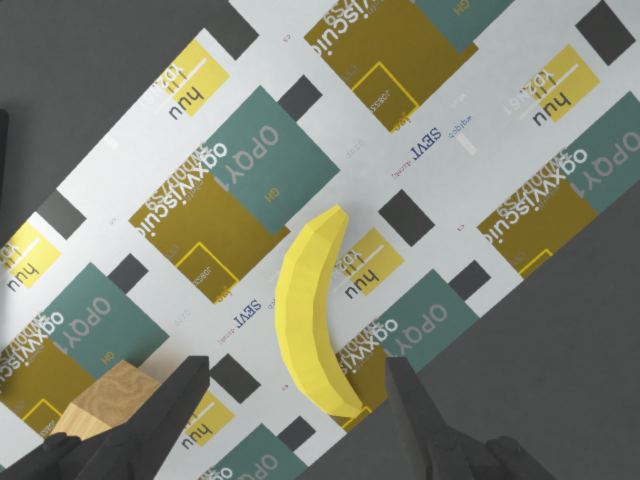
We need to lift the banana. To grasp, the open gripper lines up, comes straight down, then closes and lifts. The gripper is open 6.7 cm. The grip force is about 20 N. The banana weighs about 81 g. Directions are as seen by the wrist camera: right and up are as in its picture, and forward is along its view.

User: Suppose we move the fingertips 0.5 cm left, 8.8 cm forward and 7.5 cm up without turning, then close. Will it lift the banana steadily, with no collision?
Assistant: No

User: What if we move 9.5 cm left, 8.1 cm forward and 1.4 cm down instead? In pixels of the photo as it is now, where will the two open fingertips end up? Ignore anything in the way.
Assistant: [98, 342] and [206, 343]

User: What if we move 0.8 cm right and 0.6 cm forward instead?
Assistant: [234, 364] and [401, 366]
